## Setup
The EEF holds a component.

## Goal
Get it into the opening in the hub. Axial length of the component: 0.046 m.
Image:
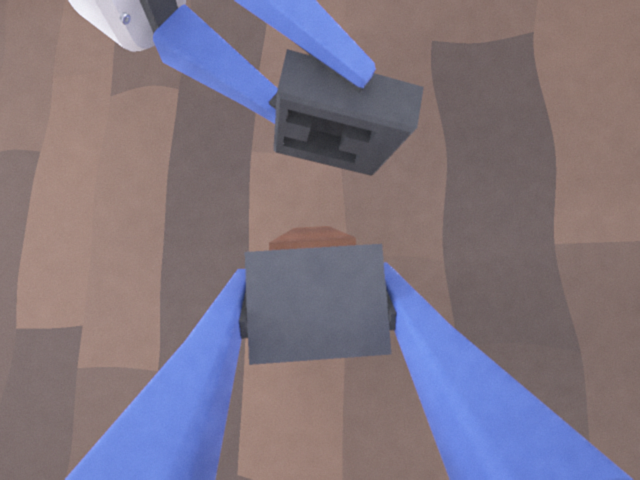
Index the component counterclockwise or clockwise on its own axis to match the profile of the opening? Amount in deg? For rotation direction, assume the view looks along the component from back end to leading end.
Clockwise, 6°

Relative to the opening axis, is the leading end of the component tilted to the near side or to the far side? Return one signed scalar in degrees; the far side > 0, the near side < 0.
-2

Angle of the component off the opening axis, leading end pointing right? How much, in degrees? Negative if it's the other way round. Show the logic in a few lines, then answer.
Leading end at (310, 229)
30 mm back along its center line: (315, 303)
If it were straight, that would be at (296, 302)
The difference has a component of 19.3 px right
At about 2.52 px/mm, that's 19.3 / 2.52 = 7.7 mm
Its back end leans asin(7.7 / 30) = 15° that way, so its leading end points left
=> -15

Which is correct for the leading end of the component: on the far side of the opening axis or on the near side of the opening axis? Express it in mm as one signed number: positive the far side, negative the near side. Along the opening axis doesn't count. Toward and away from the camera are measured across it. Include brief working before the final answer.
Leading end at (310, 229), opening at (325, 139)
Gap along the axis ≈ 33.8 mm
Pushed straight in, it lands at (326, 152)
Its miss has a component of 12.7 px to the far side
Scale that way ≈ 1.02 px/mm
Offset = 12.7 / 1.02 = 12.5 mm
=> +12.5

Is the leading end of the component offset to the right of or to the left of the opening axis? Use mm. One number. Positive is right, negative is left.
+1.5

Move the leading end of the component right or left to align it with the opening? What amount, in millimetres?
Left, 1.5 mm
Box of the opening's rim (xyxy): [283, 109, 374, 162]
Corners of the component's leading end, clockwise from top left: (293, 227), (328, 225), (326, 231), (294, 233)
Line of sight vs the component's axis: 81°
